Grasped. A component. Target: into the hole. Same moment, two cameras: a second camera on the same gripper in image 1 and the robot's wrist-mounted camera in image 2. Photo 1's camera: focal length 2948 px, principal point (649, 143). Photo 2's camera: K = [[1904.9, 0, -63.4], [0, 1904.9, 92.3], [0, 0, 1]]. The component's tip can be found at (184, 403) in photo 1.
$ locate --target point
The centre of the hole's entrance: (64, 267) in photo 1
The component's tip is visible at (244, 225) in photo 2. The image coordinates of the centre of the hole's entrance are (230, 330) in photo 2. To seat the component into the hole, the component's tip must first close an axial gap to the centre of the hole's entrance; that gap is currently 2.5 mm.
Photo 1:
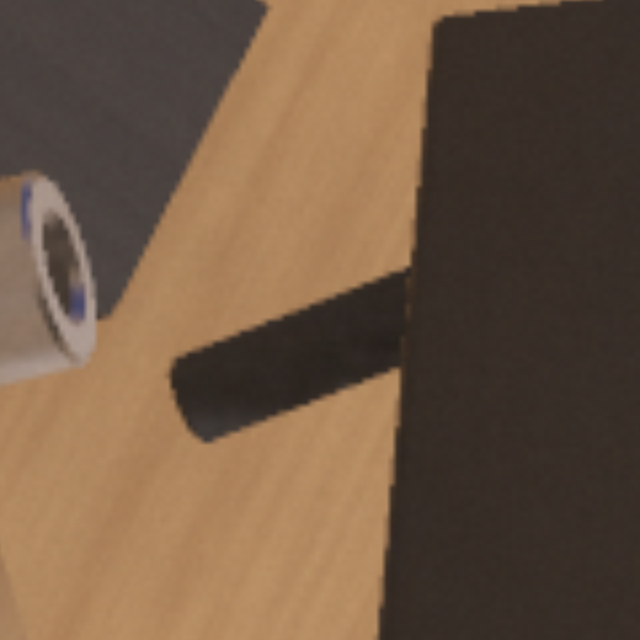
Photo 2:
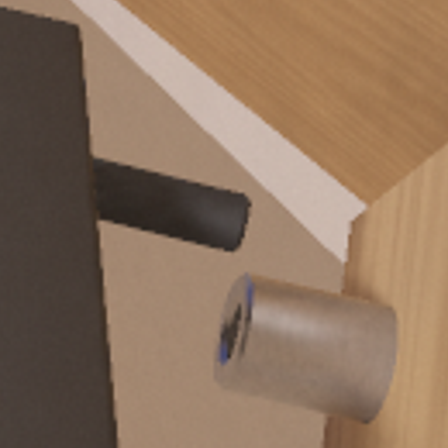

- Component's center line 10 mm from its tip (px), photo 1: (349, 338)
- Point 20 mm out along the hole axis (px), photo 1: (425, 176)
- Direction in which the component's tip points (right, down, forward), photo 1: [-0.93, 0.36, 0.03]
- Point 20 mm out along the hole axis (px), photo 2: (12, 281)
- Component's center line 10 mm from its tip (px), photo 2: (130, 196)
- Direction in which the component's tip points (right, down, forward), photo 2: [0.97, 0.24, -0.08]
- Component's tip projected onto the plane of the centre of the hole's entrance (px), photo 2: (273, 231)
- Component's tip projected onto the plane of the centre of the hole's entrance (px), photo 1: (141, 413)
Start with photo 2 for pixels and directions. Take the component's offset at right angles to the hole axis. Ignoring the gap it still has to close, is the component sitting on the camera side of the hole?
Yes
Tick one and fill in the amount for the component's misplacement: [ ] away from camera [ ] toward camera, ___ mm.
Toward camera, 7.9 mm
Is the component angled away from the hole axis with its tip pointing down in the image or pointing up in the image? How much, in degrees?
Down, 1.2 degrees
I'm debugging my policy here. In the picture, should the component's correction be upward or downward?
Downward
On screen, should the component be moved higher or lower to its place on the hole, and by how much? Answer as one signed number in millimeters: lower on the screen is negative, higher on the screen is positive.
-9.2 mm
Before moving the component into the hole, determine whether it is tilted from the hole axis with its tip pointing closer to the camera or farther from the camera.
Closer
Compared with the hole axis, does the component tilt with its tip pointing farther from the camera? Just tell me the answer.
No
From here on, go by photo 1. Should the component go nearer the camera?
Yes
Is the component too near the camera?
No
